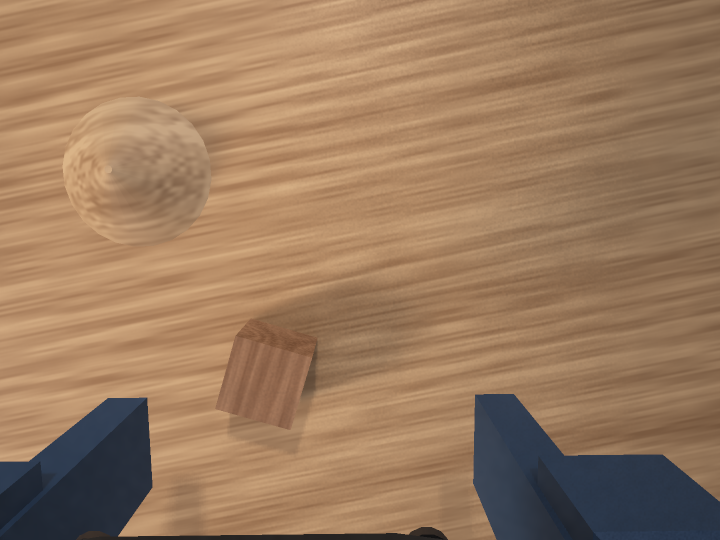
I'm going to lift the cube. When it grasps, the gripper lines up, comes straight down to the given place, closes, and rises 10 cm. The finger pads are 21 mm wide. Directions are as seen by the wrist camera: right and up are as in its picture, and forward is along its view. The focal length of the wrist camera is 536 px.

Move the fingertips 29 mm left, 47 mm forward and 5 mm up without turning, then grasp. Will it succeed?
Yes
